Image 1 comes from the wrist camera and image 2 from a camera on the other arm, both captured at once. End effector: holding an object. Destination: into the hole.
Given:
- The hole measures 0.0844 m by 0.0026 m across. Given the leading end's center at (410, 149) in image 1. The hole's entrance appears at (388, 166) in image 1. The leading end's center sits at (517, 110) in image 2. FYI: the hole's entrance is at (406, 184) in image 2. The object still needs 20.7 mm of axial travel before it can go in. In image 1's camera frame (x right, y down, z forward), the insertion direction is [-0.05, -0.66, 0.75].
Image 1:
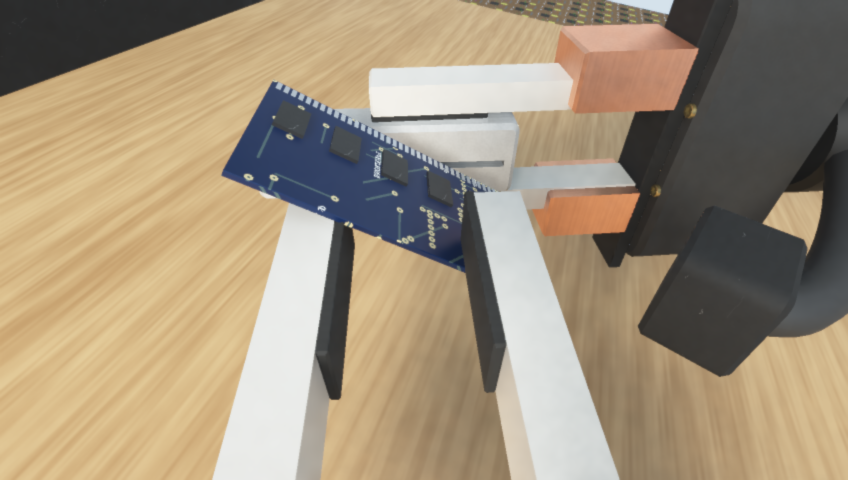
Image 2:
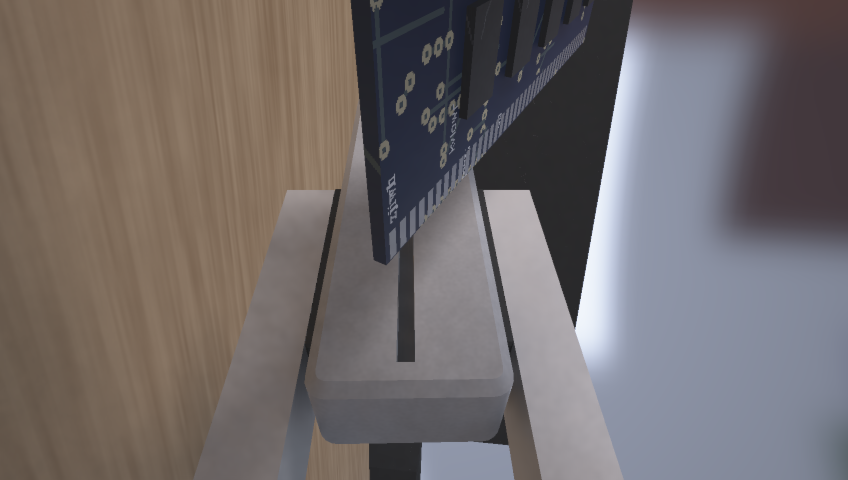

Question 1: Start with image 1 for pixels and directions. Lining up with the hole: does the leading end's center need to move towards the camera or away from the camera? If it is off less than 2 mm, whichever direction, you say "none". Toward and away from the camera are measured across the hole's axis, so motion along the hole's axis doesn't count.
Away
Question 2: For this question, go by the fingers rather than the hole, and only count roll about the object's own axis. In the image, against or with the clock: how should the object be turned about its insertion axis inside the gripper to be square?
against the clock
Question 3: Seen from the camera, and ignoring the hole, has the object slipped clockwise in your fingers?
Yes
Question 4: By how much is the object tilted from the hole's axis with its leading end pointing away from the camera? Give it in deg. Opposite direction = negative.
0
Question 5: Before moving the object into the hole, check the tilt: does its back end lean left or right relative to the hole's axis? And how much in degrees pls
Left, 1°
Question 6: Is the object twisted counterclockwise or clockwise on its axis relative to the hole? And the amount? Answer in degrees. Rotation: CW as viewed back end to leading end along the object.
Clockwise, 31°
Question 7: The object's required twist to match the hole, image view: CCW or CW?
CCW
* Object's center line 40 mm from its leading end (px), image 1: (412, 239)
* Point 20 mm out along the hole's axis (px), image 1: (387, 199)
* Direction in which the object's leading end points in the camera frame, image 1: [-0.04, -0.67, 0.75]
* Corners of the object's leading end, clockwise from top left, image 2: (574, 43), (581, 44), (396, 255), (383, 250)
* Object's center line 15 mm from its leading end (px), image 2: (534, 13)
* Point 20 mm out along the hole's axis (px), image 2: (405, 94)
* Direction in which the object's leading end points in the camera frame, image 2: [-0.01, 0.75, 0.66]
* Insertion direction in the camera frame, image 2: [-0.02, 0.74, 0.67]
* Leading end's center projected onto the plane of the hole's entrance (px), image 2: (500, 207)
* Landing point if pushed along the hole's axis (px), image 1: (408, 118)
